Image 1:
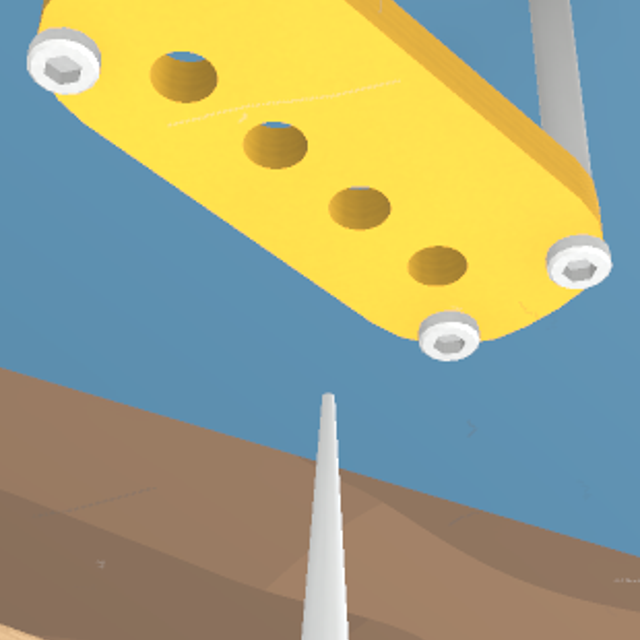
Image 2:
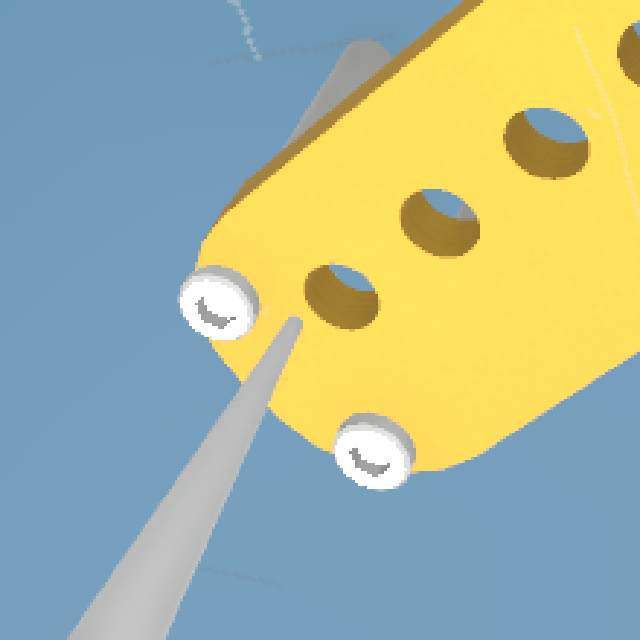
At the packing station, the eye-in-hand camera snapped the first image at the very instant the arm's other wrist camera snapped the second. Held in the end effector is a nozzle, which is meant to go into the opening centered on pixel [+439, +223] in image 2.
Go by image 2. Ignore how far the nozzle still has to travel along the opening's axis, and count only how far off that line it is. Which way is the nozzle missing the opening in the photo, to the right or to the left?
It's missing it to the left.

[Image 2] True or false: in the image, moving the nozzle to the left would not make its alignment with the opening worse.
False
